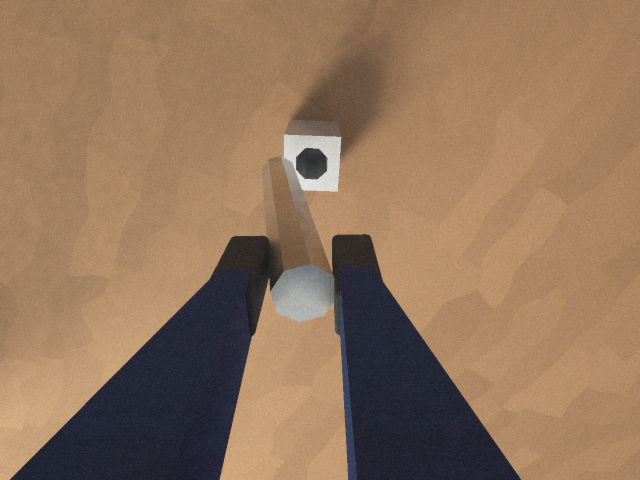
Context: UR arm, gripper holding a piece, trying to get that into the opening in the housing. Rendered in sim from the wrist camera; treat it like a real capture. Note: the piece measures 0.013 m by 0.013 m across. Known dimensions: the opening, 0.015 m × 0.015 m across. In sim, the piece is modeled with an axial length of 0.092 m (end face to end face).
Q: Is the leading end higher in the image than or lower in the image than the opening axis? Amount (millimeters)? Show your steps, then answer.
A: Leading end at (278, 172), opening at (311, 164)
Gap along the axis ≈ 22.5 mm
Pushed straight in, it lands at (283, 158)
Its miss has a component of 5.4 px up in the image
Scale that way ≈ 2.09 px/mm
Offset = 5.4 / 2.09 = 2.6 mm
=> 2.6 mm higher
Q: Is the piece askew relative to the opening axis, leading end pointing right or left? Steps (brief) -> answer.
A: Leading end at (278, 172)
50 mm back along its center line: (288, 216)
If it were straight, that would be at (263, 219)
The difference has a component of 24.6 px right
At about 3.31 px/mm, that's 24.6 / 3.31 = 7.4 mm
Its back end leans asin(7.4 / 50) = 9° that way, so its leading end points left
=> Left
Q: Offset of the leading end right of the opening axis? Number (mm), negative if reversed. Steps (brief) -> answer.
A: Leading end at (278, 172), opening at (311, 164)
Gap along the axis ≈ 22.5 mm
Pushed straight in, it lands at (283, 158)
Its miss has a component of 28.4 px left
Scale that way ≈ 2.11 px/mm
Offset = 28.4 / 2.11 = 13.5 mm
=> -13.5
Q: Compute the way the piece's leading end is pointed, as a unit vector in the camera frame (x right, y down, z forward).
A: [-0.15, -0.43, 0.89]
